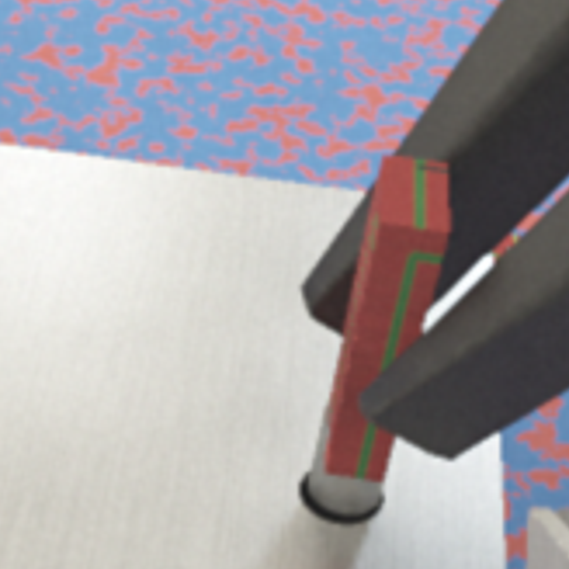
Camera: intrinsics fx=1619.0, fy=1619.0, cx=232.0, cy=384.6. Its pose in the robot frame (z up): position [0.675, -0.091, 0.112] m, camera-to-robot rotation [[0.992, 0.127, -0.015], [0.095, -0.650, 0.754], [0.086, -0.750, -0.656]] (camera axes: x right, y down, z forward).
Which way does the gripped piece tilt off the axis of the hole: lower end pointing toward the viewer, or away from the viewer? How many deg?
Toward, 3°
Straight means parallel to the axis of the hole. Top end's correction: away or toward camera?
toward
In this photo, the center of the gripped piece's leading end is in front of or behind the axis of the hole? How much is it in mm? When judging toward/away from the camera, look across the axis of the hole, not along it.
Behind, 0.1 mm
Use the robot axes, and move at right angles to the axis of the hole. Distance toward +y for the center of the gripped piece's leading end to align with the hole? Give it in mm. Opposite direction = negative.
-0.1
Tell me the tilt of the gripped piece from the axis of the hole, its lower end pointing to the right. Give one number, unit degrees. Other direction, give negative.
-2
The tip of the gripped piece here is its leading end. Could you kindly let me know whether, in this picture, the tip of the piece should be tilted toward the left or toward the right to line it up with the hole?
The tip should be tilted toward the right.
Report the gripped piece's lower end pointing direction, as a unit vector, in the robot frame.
[-0.04, -0.05, -1.00]
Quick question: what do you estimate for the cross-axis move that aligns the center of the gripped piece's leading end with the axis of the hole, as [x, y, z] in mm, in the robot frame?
[-0.2, -0.1, 0.0]
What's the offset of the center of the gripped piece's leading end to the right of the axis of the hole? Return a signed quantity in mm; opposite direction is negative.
0.2
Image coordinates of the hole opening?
(341, 493)
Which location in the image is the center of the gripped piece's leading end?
(344, 490)
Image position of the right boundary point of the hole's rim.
(380, 500)
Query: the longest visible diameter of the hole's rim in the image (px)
80 px
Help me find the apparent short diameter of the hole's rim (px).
55 px
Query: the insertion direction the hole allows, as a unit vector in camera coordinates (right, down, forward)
[-0.09, 0.75, 0.66]
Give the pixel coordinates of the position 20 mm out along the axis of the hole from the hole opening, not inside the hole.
(367, 354)
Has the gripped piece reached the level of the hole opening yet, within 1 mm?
Yes
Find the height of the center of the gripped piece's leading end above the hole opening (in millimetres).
0.4 mm
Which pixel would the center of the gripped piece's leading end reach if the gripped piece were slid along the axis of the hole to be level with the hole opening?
(343, 493)
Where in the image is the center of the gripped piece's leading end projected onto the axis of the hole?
(341, 491)
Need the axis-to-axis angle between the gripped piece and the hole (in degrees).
4°
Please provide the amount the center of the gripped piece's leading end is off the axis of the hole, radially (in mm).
0.3 mm
